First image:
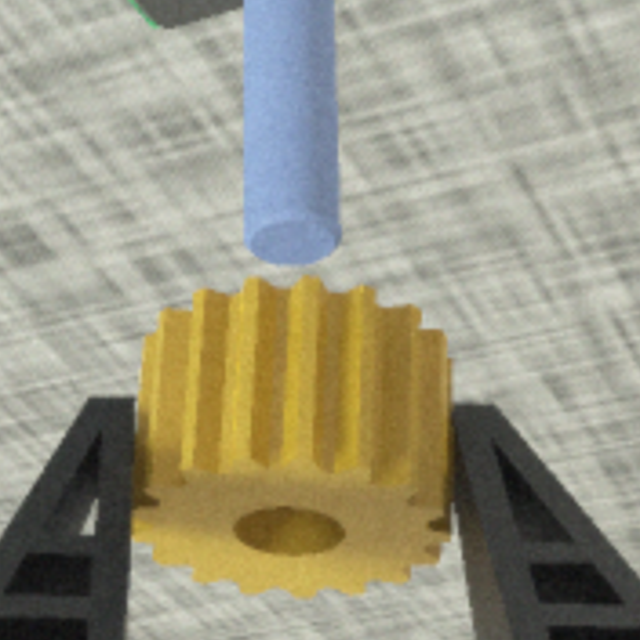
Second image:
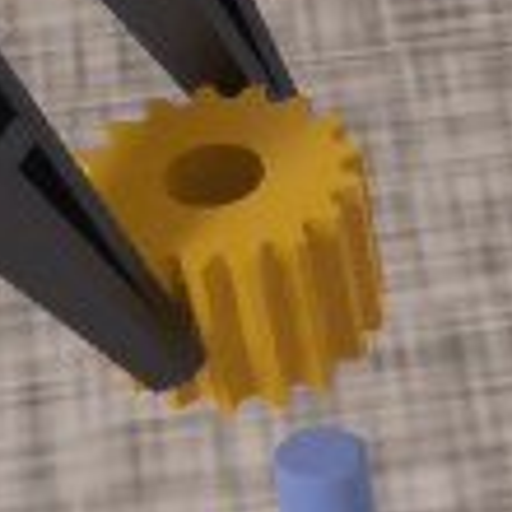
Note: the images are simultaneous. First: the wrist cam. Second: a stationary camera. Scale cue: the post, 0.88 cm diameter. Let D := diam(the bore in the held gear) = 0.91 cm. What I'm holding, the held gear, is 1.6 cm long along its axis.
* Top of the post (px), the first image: [292, 244]
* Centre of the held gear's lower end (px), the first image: [297, 357]
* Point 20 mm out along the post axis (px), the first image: [295, 440]
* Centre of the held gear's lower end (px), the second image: [243, 317]
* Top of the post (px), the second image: [318, 451]
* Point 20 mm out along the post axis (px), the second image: [289, 278]
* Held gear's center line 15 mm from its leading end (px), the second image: [215, 187]
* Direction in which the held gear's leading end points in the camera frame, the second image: [0.02, 0.69, 0.72]
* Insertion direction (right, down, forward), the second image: [0.01, 0.73, 0.69]
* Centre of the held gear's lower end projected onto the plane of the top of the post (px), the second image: [265, 444]
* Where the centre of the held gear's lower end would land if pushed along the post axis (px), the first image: [294, 212]

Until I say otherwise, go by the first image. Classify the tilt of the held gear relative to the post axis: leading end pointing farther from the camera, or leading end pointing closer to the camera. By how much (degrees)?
0°

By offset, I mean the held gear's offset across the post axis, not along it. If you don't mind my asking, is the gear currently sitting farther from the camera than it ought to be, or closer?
closer

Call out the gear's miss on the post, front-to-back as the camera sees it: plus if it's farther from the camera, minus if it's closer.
-5 mm
